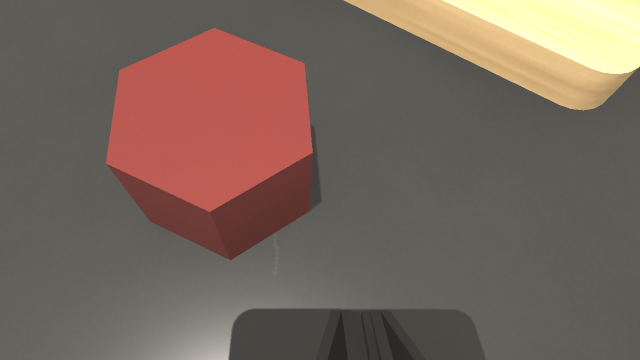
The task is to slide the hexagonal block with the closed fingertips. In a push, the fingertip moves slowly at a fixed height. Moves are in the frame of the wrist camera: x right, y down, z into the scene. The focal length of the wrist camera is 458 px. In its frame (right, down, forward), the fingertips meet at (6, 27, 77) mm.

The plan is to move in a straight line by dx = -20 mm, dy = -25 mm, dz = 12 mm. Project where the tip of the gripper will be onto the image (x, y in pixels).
(251, 189)

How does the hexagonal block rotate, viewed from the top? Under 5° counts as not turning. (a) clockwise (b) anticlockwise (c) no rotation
c

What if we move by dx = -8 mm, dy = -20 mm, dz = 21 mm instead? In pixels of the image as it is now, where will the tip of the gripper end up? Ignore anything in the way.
(313, 213)

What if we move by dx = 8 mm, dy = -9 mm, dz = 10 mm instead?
(396, 273)
